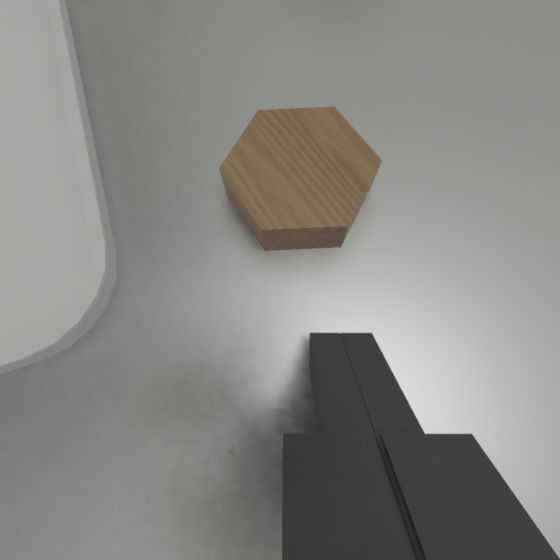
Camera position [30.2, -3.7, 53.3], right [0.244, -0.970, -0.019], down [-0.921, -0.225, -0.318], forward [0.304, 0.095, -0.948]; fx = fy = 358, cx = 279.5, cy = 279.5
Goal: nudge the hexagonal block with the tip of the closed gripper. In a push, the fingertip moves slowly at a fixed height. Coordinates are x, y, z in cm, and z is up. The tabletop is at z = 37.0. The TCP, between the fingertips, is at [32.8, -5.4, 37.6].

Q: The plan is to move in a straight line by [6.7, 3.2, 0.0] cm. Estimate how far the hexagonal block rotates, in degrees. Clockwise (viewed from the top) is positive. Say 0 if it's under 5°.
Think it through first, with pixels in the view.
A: The push goes from [339, 349] to [302, 201].
In the view, it goes mostly up.
The center of mass is at [299, 178]. Projected to the push's height, it's at [299, 185].
The push's line passes through the center of mass.
Pushing up, through the center of mass, slides it with almost no turn.
Answer: 0
